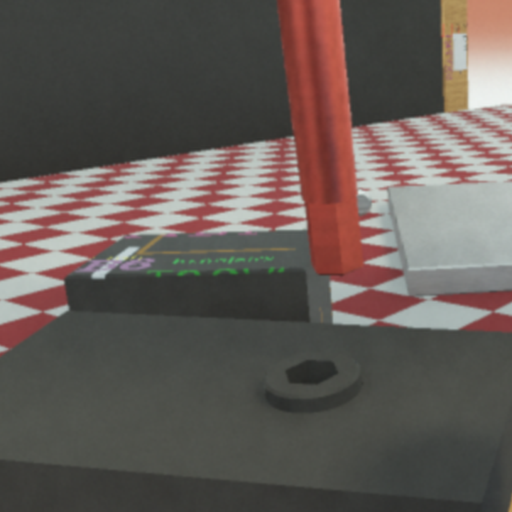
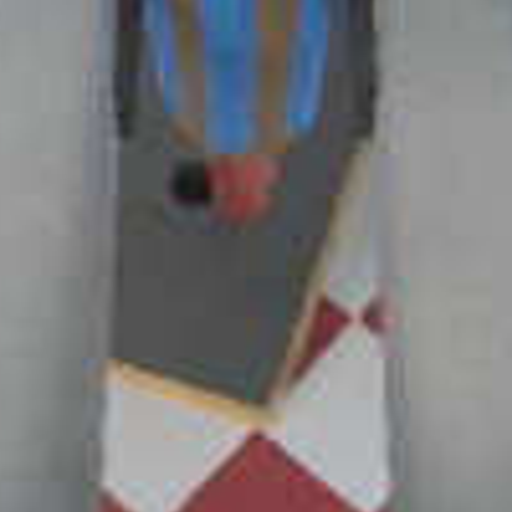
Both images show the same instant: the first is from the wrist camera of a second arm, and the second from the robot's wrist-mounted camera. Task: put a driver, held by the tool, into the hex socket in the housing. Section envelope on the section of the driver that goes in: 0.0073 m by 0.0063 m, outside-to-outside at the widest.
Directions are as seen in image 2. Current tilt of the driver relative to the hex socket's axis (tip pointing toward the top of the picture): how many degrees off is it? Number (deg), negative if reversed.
0.0

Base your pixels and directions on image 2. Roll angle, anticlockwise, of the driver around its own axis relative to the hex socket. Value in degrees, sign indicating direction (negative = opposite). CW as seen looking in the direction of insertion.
0.5

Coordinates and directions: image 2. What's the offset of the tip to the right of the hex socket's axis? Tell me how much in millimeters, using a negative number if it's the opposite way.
7

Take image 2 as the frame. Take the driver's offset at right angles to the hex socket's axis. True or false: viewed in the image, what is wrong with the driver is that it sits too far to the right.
True

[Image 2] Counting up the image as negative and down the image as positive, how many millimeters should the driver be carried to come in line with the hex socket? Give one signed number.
-5 mm

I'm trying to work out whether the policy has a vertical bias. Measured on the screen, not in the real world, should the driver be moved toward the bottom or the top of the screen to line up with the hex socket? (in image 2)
Top
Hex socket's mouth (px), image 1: [311, 371]
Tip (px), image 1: [337, 267]
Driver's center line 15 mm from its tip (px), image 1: [325, 157]
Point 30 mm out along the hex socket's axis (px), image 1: [282, 147]
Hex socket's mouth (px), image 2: [193, 183]
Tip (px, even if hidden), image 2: [242, 200]
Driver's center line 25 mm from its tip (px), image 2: [242, 164]
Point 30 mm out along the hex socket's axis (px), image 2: [187, 138]
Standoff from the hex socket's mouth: 12 mm
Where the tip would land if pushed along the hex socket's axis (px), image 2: [242, 215]
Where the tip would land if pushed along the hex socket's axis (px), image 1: [346, 346]

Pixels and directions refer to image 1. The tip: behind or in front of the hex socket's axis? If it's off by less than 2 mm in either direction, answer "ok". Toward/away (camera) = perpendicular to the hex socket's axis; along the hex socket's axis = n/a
Behind

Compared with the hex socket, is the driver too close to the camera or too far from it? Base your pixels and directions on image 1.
Too far
